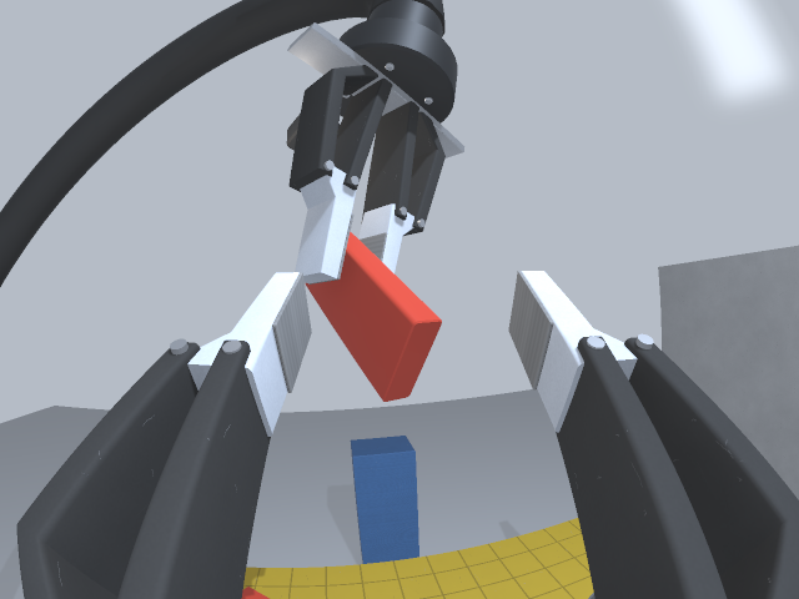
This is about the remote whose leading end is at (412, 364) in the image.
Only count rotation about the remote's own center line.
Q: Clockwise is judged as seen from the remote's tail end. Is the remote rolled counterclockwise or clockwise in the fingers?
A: clockwise
